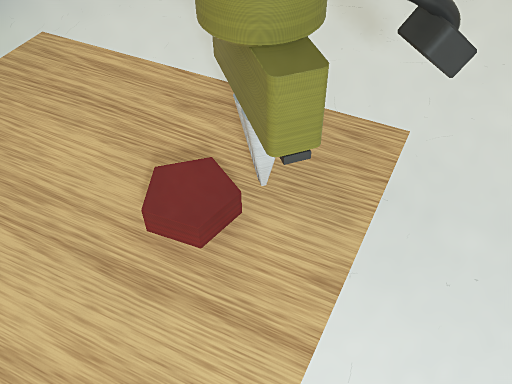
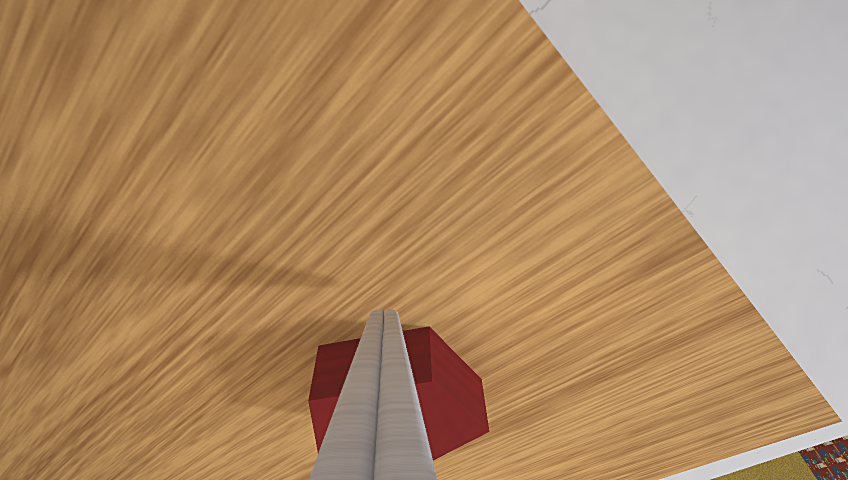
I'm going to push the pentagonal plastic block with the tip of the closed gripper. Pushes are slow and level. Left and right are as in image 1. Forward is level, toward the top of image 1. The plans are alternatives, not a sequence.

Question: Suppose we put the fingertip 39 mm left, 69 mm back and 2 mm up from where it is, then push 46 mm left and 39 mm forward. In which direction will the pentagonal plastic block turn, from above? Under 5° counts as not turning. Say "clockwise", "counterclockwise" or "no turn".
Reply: clockwise

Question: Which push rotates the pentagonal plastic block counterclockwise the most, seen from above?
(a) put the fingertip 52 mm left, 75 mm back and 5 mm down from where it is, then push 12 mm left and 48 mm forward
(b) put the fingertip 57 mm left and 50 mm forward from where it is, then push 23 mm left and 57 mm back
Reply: (b)

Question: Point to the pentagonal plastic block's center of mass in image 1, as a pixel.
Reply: [191, 200]

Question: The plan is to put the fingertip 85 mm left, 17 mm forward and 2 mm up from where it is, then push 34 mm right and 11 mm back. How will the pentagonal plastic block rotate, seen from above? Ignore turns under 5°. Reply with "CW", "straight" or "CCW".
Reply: CW

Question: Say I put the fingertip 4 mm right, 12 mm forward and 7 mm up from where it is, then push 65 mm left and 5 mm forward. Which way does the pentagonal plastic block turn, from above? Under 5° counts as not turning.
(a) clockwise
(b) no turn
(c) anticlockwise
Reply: c

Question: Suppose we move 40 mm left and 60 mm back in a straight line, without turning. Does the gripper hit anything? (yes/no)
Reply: yes
